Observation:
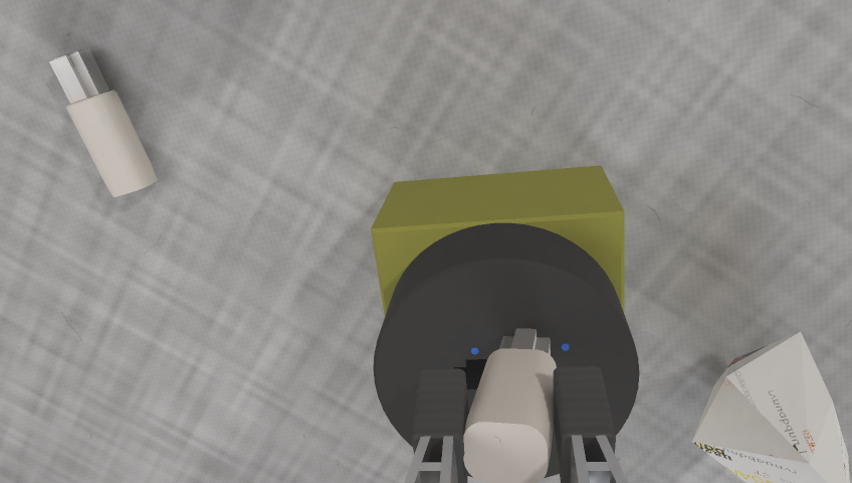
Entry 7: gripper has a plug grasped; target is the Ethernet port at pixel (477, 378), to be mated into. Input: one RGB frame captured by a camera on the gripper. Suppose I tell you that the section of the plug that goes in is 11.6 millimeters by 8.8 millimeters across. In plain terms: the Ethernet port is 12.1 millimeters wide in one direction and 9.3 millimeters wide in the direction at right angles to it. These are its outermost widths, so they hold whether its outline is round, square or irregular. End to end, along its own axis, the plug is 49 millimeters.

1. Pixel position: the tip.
[526, 348]
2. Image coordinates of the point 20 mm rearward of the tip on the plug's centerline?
[519, 383]
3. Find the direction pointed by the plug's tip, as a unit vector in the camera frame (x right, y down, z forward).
[0.23, -0.23, 0.95]
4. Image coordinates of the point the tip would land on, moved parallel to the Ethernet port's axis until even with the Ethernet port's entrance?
[526, 341]
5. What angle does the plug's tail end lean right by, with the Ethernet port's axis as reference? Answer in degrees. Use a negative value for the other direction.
-7
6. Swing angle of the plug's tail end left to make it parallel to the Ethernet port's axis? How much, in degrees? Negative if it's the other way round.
-7
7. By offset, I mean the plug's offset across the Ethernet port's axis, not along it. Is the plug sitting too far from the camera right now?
No
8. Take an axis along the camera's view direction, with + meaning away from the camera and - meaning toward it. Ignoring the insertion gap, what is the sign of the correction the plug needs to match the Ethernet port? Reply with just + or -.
+
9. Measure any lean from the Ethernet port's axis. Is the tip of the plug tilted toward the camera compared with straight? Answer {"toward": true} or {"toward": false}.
{"toward": false}
